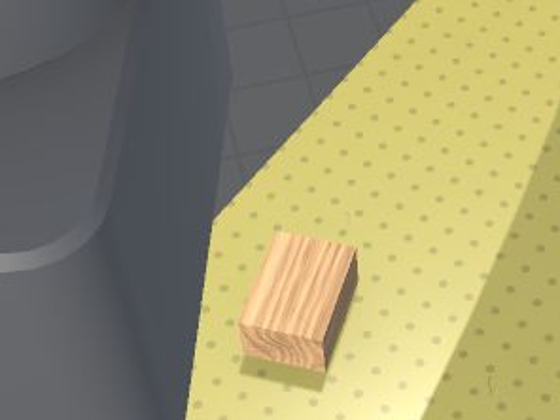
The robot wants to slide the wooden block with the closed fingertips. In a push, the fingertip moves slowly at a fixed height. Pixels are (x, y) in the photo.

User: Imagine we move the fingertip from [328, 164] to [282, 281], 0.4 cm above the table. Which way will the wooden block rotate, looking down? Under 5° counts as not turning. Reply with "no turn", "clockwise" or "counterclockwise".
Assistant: counterclockwise
